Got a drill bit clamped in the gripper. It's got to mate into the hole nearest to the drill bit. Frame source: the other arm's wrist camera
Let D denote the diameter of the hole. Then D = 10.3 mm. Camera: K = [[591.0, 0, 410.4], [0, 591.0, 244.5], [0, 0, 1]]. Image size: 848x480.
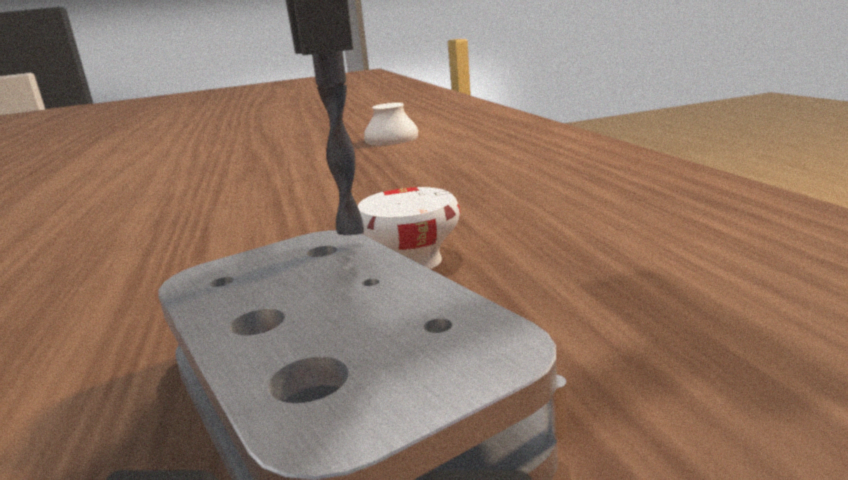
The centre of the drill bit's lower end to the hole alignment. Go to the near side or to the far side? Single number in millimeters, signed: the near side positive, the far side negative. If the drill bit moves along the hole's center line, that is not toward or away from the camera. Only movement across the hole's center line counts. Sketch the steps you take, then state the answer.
Leading end at [350, 233], hole at [322, 251]
Gap along the axis ≈ 4.3 mm
Pushed straight in, it lands at [352, 244]
Its miss has a component of 1.7 px to the far side
Scale that way ≈ 1.03 px/mm
Offset = 1.7 / 1.03 = 1.7 mm
So: 1.7
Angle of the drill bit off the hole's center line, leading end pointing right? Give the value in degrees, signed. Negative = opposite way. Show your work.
Leading end at [350, 233]
50 mm back along its center line: [331, 81]
If it were straight, that would be at [328, 82]
The difference has a component of 2.8 px right
At about 3.24 px/mm, that's 2.8 / 3.24 = 0.9 mm
Its top leans asin(0.9 / 50) = 1° that way, so its leading end points left
So: -1
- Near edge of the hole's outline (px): [322, 256]
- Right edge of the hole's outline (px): [337, 248]
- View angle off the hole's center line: 69°
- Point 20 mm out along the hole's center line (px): [312, 194]
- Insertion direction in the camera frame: [0.10, 0.93, 0.36]
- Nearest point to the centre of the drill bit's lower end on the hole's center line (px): [320, 239]
